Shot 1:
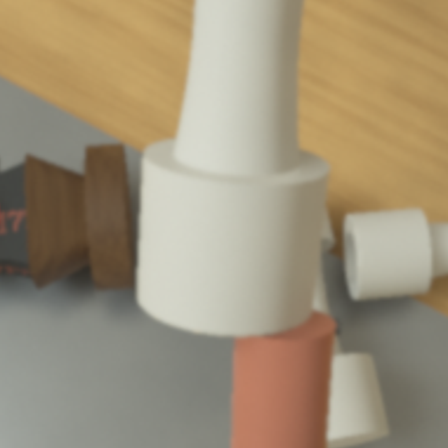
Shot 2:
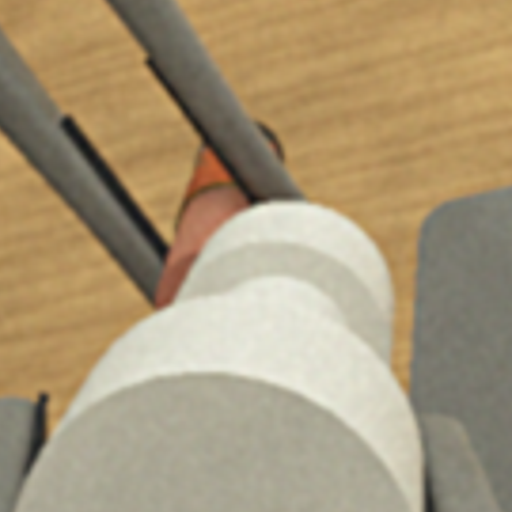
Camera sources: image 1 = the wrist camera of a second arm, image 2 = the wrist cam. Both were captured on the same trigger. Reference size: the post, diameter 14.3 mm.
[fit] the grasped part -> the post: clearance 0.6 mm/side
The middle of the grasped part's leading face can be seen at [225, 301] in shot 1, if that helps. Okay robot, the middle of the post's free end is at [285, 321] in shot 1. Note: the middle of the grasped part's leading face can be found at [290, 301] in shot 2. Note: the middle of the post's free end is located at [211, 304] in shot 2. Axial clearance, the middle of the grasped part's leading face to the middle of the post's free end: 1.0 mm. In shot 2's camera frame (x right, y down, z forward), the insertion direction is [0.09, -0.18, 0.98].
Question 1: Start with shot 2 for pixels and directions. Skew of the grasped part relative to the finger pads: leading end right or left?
Right
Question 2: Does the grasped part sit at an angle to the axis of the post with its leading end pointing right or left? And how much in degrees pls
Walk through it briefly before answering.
Leading end at [290, 301]
50 mm back along its center line: [251, 438]
If it were straight, that would be at [286, 440]
The difference has a component of 35.1 px left
At about 10.43 px/mm, that's 35.1 / 10.43 = 3.4 mm
Its rear end leans asin(3.4 / 50) = 4° that way, so its leading end points right
Answer: Right, 4 deg
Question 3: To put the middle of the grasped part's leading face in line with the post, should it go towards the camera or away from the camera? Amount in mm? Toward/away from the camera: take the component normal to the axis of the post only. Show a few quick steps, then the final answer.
Shot 2: leading end at [290, 301], post at [211, 304]
Shot 1: leading end at [225, 301], post at [285, 321]
Let g be the gap along the axis, d the offset away from shot 2's camera, and s the offset to the right in shot 2
s ≈ 9.8 mm
In shot 2 it looks -2.4 mm out along the axis: 0.27 g + 0.96 d - 0.08 s = -2.4
In shot 1 it looks 2.6 mm out along the axis: 0.94 g + 0.27 d + 0.22 s = 2.6
Solving: g = 1.0 mm, d = -2.0 mm
Answer: Away, 2.0 mm
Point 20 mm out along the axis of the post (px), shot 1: [291, 182]
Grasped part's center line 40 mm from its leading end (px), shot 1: [248, 16]
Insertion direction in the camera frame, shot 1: [-0.02, 0.92, 0.39]
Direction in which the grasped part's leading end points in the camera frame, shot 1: [-0.07, 0.90, 0.43]
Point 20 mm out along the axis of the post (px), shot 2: [202, 351]
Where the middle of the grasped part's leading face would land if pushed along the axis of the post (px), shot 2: [290, 299]
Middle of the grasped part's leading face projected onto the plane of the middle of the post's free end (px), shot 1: [224, 308]
